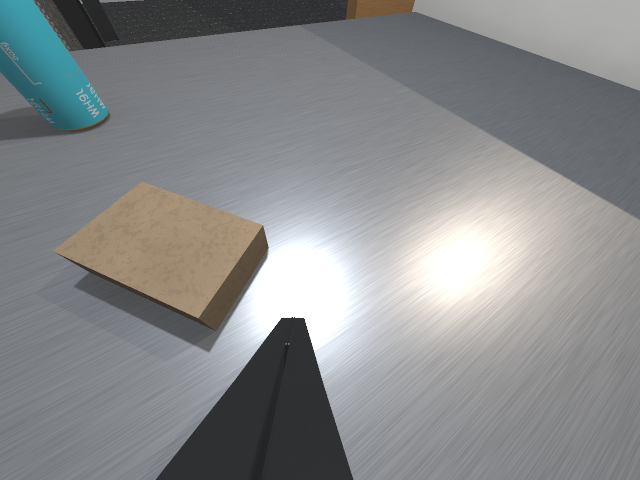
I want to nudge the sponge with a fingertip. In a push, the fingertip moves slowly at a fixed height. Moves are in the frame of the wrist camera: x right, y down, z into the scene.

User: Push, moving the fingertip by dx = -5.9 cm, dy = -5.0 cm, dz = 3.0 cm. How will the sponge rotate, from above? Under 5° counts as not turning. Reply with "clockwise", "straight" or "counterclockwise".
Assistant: counterclockwise

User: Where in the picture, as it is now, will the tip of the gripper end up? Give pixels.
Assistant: (214, 243)

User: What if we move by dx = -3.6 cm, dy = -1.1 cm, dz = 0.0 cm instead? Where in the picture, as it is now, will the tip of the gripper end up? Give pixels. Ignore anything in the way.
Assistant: (229, 313)

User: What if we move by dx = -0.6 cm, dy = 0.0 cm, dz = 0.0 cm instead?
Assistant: (281, 331)

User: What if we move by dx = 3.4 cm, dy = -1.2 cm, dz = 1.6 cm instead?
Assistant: (348, 302)

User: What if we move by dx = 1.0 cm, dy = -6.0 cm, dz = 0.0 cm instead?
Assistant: (310, 227)
